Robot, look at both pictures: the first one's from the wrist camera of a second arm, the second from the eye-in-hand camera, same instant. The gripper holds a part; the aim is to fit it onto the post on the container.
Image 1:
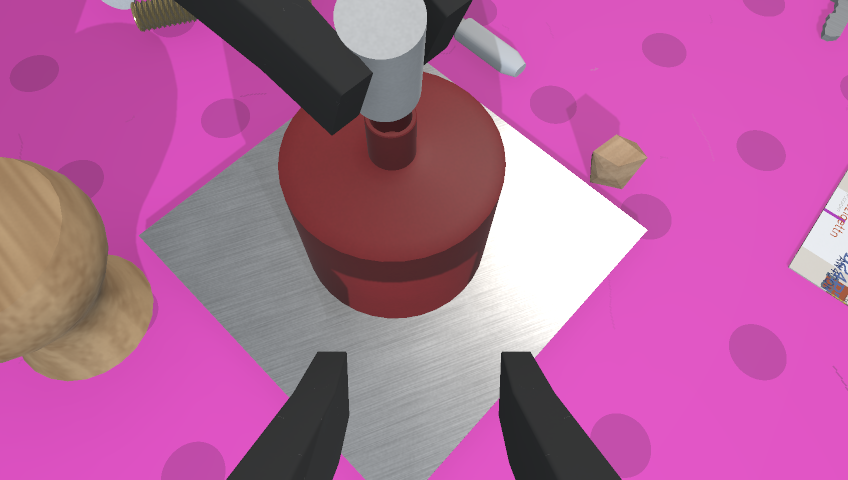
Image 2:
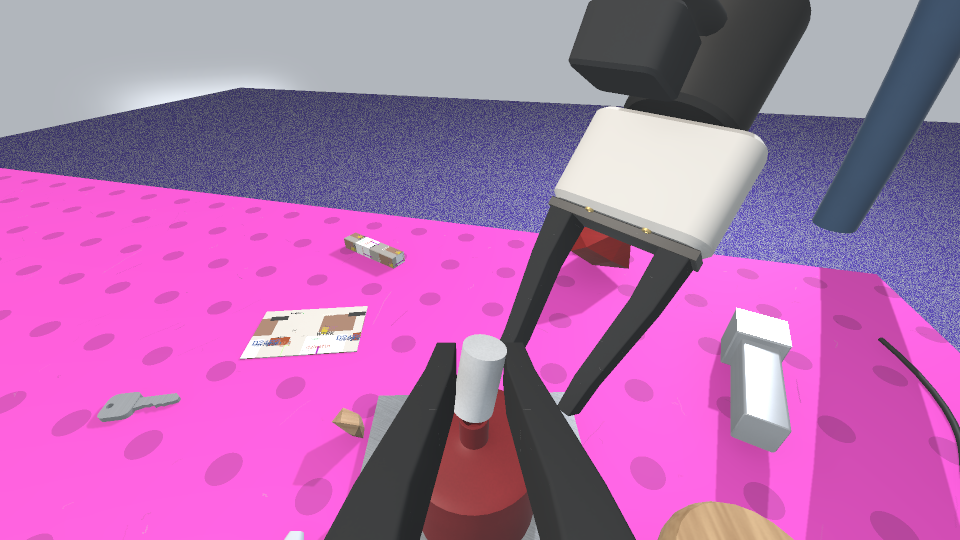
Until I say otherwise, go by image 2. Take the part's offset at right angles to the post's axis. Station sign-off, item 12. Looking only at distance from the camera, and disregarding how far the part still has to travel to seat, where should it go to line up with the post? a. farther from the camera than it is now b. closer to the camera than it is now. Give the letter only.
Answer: a

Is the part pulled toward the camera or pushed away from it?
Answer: pulled

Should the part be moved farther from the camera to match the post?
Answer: Yes

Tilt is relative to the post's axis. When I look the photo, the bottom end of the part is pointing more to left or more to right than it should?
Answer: left

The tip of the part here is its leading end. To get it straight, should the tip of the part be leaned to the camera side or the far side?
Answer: Lean it 11° to the far side.

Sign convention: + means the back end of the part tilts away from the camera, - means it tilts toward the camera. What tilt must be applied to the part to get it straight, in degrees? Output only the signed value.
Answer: -11
